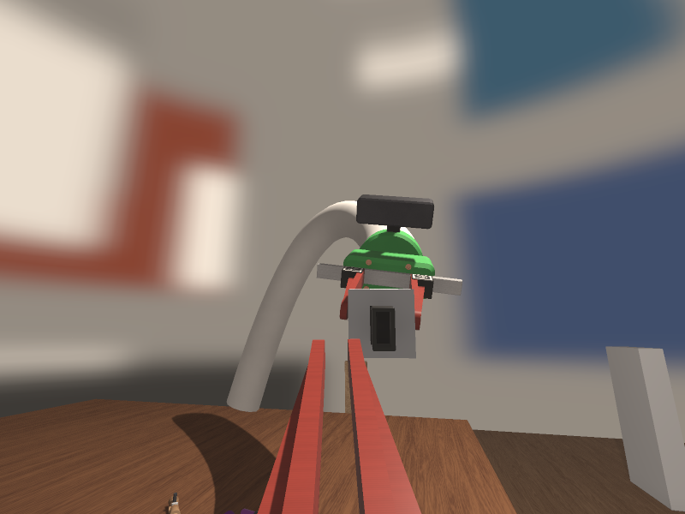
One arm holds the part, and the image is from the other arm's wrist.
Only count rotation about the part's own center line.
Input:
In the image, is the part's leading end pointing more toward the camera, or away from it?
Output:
toward
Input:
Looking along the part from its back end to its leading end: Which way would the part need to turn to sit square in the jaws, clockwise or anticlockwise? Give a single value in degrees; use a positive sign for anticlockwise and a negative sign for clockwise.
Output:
+7
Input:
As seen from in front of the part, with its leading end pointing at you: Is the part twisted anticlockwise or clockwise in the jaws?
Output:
anticlockwise
